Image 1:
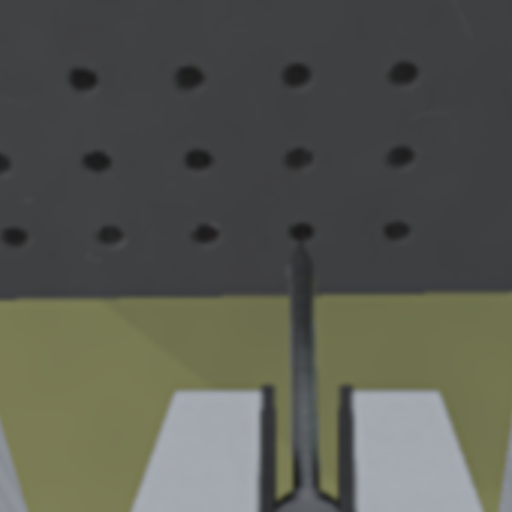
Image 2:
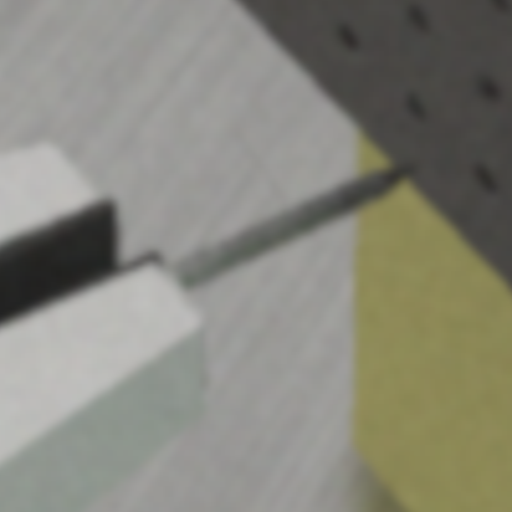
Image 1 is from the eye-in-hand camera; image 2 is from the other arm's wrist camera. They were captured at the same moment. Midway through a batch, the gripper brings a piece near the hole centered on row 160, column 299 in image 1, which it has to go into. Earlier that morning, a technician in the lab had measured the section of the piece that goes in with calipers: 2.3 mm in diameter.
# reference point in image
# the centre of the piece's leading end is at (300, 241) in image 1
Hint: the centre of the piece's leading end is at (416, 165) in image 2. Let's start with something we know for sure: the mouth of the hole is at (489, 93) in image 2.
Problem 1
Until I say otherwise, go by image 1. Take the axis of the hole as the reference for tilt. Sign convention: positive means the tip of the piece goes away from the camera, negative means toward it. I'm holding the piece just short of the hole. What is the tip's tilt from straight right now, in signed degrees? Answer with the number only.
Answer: 2.3
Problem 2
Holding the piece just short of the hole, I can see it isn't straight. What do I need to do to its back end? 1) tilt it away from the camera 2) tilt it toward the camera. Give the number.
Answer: 1
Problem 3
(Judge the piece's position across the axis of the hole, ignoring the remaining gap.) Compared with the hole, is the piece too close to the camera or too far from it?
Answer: Too far
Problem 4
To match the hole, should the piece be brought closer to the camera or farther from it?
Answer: Closer
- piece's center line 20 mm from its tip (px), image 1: (304, 403)
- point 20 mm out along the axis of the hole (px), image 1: (298, 320)
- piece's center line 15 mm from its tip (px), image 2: (248, 245)
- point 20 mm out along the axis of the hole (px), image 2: (262, 201)
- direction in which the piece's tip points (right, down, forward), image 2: [0.83, -0.40, 0.38]
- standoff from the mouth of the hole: 6.4 mm
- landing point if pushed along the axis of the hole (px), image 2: (487, 132)
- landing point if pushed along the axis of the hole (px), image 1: (300, 193)
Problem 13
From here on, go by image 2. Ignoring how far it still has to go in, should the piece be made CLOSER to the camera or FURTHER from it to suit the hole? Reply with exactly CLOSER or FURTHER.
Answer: CLOSER
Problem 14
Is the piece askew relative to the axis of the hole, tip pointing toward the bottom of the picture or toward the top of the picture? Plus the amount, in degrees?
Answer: down, 0.4°
